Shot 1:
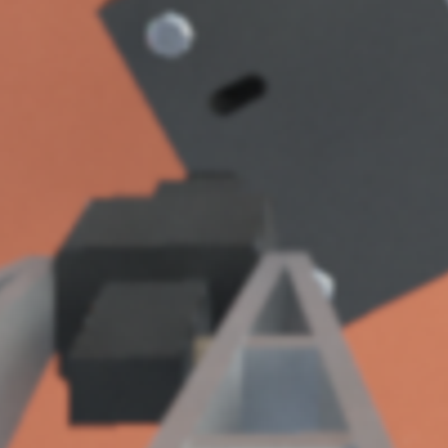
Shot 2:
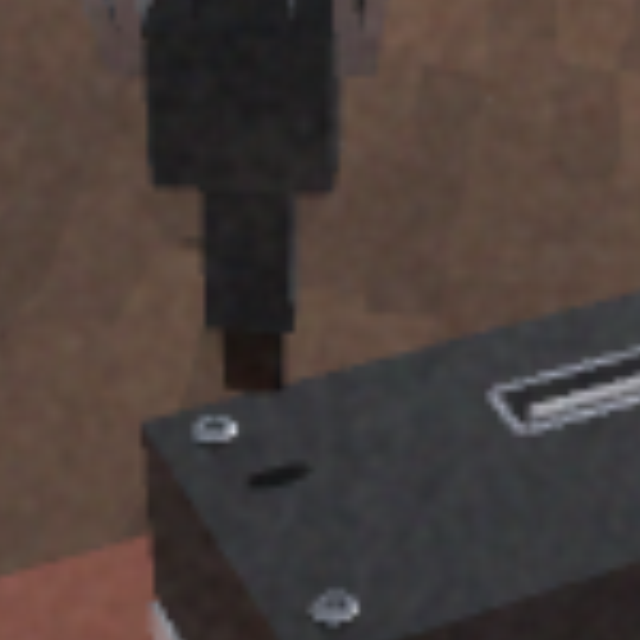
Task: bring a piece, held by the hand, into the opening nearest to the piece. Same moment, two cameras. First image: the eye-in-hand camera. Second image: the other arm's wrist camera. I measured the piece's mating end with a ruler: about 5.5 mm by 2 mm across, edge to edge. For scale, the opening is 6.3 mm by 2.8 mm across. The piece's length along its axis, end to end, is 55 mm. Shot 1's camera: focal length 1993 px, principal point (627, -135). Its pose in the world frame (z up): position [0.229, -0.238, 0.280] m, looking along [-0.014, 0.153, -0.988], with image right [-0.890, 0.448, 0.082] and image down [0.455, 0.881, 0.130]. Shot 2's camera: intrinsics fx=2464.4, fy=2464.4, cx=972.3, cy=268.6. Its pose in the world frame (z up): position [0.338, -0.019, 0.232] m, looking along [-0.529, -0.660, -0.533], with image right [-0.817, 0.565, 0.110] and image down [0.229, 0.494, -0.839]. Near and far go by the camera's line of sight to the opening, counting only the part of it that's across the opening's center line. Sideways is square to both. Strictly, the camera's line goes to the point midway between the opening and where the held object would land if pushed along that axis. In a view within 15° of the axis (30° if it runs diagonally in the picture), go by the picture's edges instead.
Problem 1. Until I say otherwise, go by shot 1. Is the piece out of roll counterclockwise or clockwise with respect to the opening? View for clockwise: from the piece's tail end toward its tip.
Clockwise

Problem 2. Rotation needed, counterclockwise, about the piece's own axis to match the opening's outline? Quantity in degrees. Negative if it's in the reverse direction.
27

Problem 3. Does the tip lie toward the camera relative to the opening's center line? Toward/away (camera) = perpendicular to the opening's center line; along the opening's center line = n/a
No

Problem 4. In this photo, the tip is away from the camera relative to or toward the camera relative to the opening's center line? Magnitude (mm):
Away, 4.9 mm

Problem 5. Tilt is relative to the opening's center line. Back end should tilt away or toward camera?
away

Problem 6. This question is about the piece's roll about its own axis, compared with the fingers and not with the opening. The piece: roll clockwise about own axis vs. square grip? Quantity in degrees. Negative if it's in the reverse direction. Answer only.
0
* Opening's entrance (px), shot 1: (237, 94)
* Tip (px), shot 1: (211, 182)
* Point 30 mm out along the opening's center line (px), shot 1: (199, 179)
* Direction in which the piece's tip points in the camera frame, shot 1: [-0.10, -0.10, 0.99]
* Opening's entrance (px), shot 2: (277, 477)
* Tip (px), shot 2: (254, 386)
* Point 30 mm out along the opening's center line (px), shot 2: (264, 212)
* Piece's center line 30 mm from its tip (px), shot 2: (246, 95)
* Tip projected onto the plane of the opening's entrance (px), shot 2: (261, 508)
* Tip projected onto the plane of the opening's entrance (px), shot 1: (228, 142)

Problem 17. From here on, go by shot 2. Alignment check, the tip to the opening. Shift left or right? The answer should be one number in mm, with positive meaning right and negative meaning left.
1.6

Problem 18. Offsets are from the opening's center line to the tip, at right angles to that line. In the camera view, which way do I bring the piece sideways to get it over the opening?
To the right
